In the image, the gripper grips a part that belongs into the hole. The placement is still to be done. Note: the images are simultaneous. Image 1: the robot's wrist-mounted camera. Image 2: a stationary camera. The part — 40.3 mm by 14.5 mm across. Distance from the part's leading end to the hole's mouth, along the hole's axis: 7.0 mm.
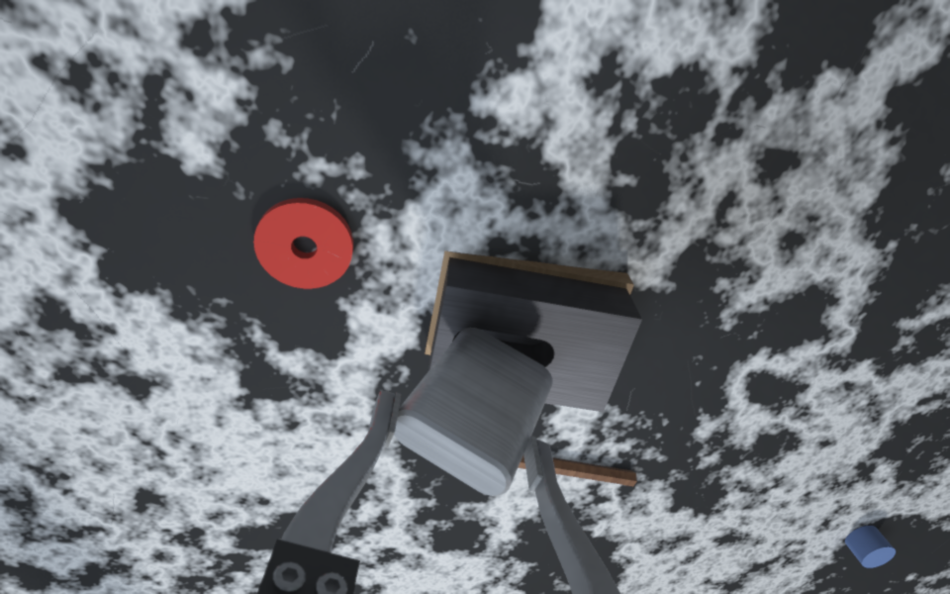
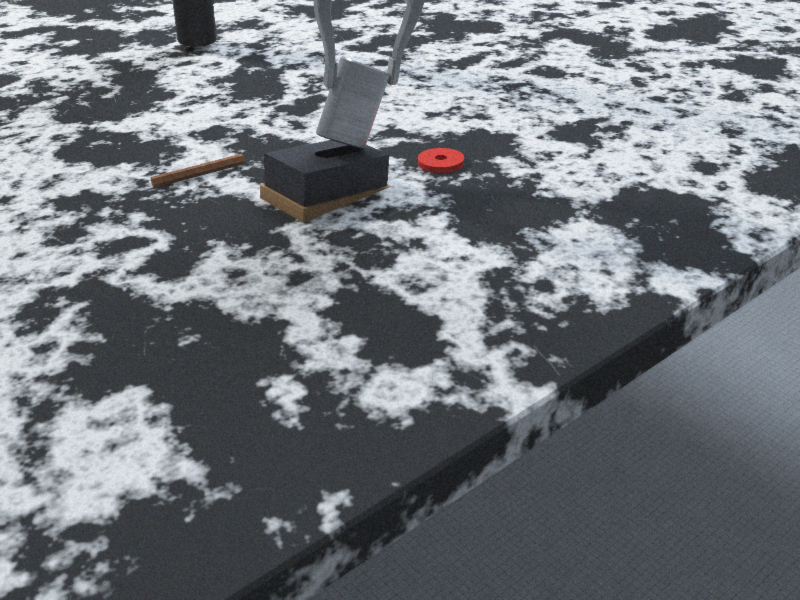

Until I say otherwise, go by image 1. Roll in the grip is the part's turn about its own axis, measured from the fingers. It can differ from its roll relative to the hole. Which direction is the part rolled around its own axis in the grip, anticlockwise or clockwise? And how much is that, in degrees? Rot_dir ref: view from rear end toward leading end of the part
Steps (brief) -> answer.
Across its leading end, its midline runs from (462, 335) to (548, 385)
Square in the fingers, that would run from (462, 335) to (547, 385)
So it's rolled about 1° anticlockwise
Answer: 1° anticlockwise

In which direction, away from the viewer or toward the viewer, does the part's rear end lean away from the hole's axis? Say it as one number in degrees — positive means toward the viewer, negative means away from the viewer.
7

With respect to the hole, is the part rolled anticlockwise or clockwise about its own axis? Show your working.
Across its leading end, its midline runs from (462, 335) to (548, 385)
Matched to the hole, that would run from (460, 342) to (551, 378)
So it's rolled about 11° clockwise
Answer: clockwise

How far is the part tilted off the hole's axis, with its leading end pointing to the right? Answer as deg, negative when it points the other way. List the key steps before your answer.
Leading end at (504, 360)
50 mm back along its center line: (455, 442)
If it were straight, that would be at (513, 460)
The difference has a component of 55.7 px to the left
At about 3.31 px/mm, that's 55.7 / 3.31 = 16.8 mm
Its rear end leans asin(16.8 / 50) = 20° that way, so its leading end points to the right
Answer: 20

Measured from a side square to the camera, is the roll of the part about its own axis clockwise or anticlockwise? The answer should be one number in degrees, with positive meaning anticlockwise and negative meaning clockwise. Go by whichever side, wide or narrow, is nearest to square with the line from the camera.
1
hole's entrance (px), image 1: (503, 349)
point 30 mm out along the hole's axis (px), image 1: (507, 400)
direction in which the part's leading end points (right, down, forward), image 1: [0.34, -0.40, 0.85]
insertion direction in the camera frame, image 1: [0.00, -0.50, 0.86]
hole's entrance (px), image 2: (339, 151)
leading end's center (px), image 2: (340, 141)
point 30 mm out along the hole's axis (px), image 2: (341, 109)
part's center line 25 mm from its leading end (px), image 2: (351, 107)
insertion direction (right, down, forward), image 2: [-0.07, 0.88, 0.48]
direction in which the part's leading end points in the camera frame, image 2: [-0.34, 0.91, 0.23]
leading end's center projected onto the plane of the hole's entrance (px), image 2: (339, 151)
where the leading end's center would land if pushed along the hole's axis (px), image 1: (504, 349)
